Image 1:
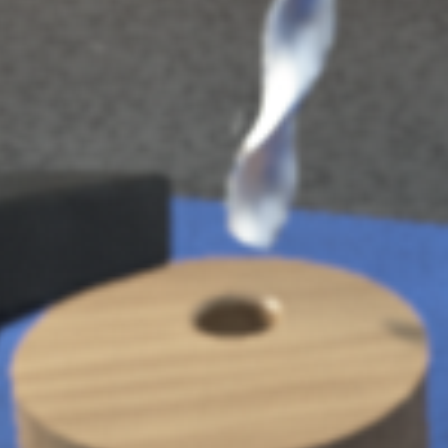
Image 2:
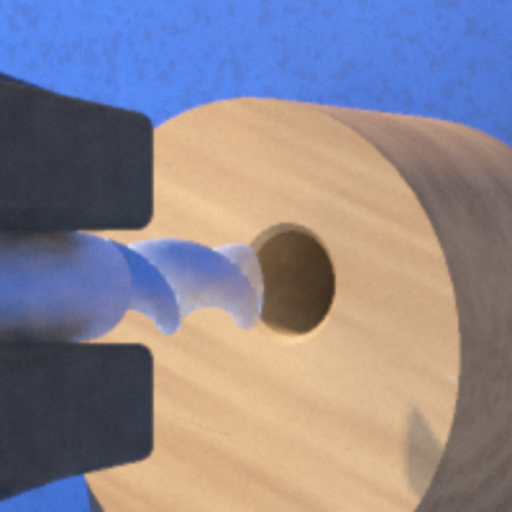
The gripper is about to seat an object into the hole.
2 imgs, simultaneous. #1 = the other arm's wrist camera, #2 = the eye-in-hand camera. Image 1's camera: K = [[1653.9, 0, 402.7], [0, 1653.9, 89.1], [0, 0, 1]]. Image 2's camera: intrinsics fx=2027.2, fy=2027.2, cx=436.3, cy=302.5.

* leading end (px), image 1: (249, 236)
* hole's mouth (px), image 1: (235, 315)
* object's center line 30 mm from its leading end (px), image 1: (300, 27)
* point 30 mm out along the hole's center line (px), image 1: (226, 114)
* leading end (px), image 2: (244, 286)
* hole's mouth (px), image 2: (287, 283)
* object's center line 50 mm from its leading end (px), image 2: (43, 286)
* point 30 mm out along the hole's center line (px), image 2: (107, 285)
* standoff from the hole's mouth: 11.4 mm
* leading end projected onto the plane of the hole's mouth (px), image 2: (307, 285)
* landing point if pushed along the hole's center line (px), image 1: (253, 310)

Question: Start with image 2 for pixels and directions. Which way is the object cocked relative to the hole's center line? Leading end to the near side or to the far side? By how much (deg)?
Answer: far side, 17.8°

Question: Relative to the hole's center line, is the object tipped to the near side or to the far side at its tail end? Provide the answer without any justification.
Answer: near side

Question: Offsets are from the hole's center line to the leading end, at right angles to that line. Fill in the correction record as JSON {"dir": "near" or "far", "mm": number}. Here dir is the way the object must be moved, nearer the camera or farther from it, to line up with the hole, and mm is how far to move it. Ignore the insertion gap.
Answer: {"dir": "far", "mm": 2.6}

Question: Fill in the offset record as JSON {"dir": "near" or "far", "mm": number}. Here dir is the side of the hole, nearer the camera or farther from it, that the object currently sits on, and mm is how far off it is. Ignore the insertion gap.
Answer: {"dir": "near", "mm": 2.6}

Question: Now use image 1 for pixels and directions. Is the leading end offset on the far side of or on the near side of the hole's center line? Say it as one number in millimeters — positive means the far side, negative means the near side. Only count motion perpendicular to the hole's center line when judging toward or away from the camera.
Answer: 1.0

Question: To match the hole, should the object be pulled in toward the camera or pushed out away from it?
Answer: Pulled in
